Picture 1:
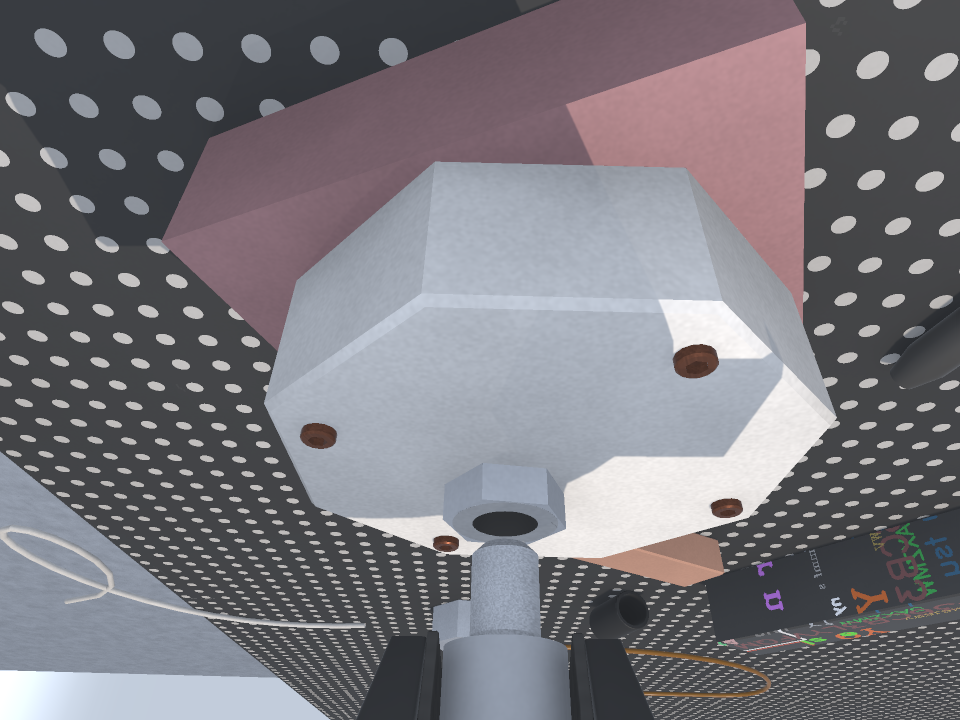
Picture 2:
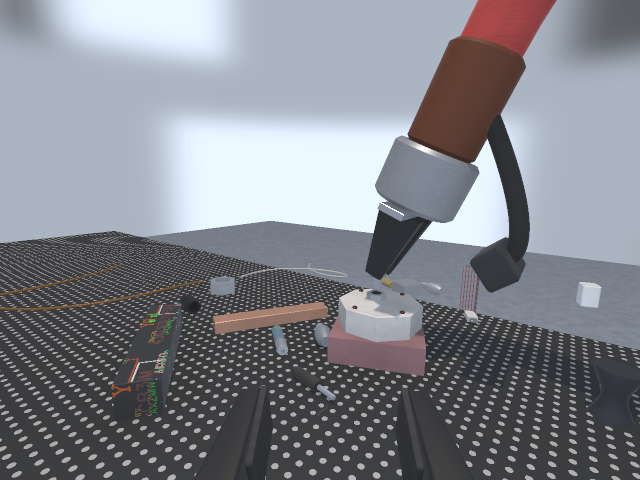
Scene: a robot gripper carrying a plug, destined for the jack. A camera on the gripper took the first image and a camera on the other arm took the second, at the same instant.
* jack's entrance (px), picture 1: (505, 524)
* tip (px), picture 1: (505, 547)
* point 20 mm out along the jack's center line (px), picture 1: (505, 670)
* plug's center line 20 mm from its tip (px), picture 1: (505, 700)
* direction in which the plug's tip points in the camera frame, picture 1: [0.02, -0.80, 0.60]
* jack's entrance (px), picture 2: (376, 292)
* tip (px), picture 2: (376, 289)
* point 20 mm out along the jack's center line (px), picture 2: (377, 272)
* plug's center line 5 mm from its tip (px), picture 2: (376, 284)
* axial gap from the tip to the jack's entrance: 3.5 mm
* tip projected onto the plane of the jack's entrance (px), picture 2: (376, 292)
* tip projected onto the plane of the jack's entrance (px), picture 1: (505, 524)

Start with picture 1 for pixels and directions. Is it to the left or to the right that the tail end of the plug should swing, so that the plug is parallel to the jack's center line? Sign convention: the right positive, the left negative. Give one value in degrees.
0

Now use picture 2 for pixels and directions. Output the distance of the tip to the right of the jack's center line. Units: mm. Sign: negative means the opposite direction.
0.0
